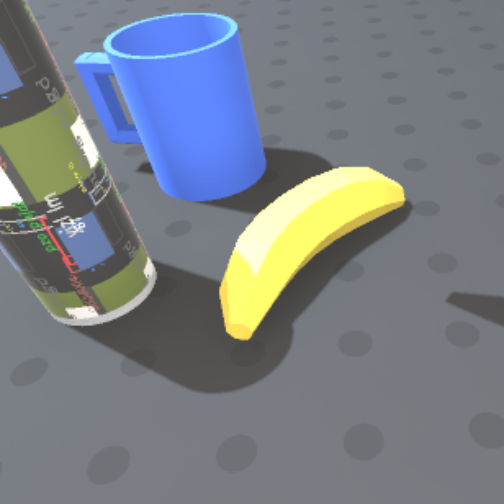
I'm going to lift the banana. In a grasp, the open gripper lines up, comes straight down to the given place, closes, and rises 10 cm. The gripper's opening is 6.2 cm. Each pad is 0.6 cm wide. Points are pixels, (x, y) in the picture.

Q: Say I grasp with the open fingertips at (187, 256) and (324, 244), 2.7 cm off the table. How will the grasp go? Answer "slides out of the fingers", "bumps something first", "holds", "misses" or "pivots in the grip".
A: slides out of the fingers
